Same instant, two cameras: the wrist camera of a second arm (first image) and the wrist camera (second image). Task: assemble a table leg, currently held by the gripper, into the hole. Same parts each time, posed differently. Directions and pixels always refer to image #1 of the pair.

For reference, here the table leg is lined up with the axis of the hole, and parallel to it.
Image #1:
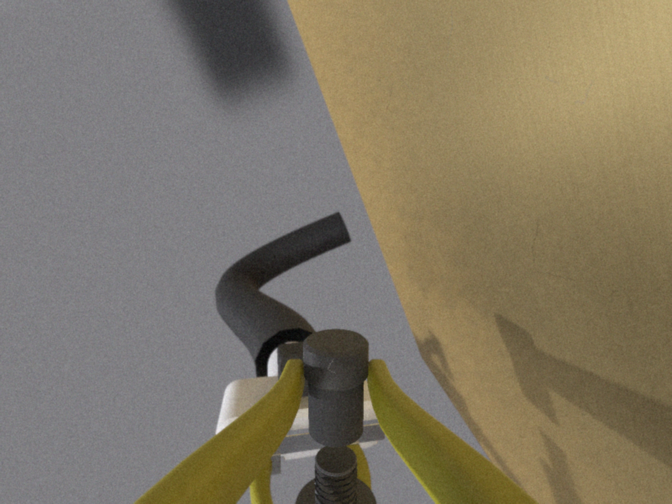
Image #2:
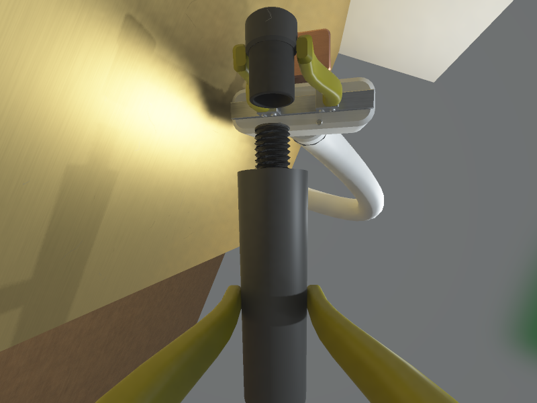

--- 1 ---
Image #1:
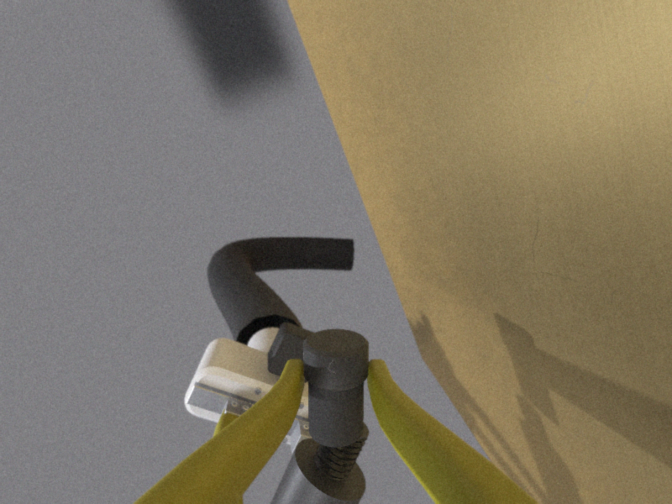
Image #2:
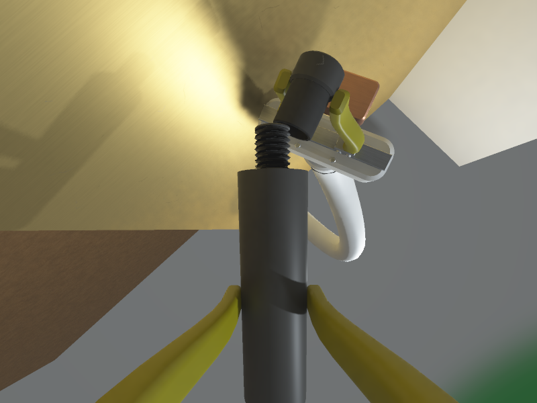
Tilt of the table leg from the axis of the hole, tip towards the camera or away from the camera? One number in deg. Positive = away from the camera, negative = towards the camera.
6

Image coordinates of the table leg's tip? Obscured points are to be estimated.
[351, 422]

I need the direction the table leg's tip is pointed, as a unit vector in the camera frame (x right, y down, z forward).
[0.43, -0.90, -0.04]

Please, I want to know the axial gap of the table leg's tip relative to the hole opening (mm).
4 mm

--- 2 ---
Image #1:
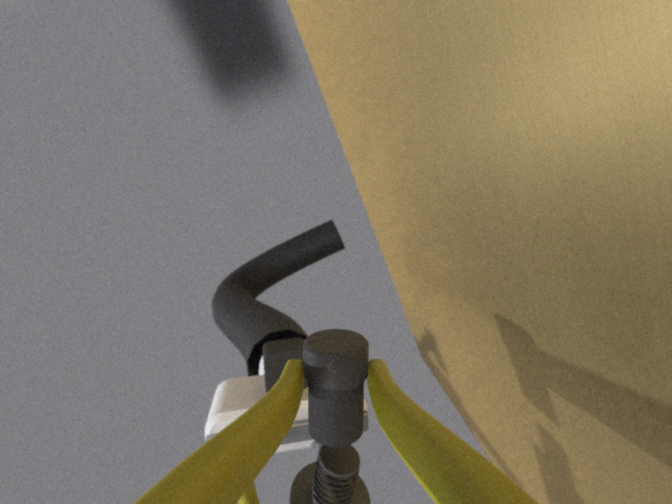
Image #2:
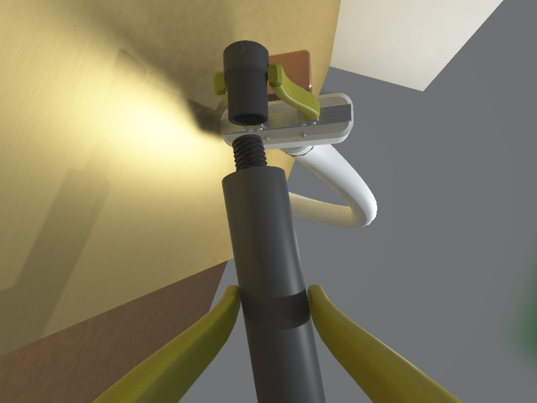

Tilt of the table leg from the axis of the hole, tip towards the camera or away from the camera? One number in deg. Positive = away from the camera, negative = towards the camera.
-9

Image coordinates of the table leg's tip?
[339, 456]

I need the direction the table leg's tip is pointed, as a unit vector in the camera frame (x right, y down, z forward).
[0.17, -0.94, -0.28]

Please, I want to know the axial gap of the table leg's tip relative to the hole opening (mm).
10 mm
